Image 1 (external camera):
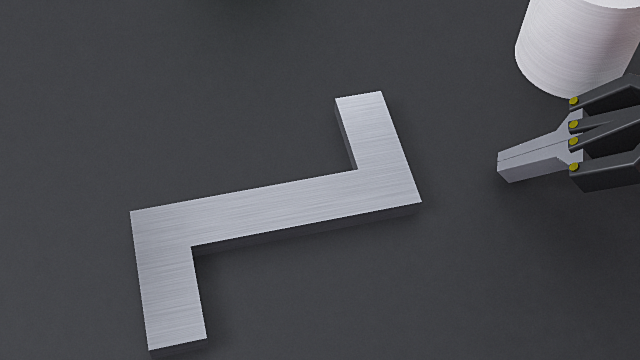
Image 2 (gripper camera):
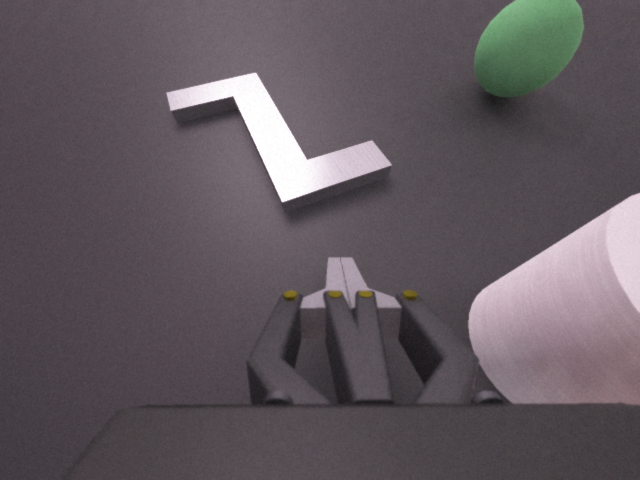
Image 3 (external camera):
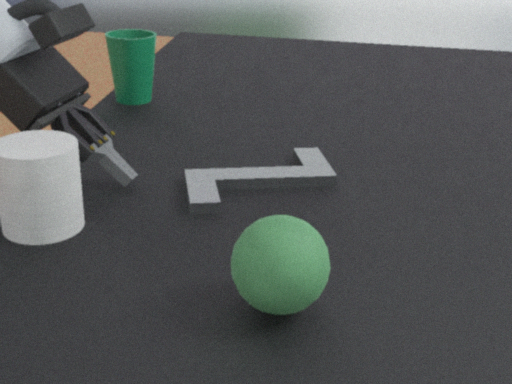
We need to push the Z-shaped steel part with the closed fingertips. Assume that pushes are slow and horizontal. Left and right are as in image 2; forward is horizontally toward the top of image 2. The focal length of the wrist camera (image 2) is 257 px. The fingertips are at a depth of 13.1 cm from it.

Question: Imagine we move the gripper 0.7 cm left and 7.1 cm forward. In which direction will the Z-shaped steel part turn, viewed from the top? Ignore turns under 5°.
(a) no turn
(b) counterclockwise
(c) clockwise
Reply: b
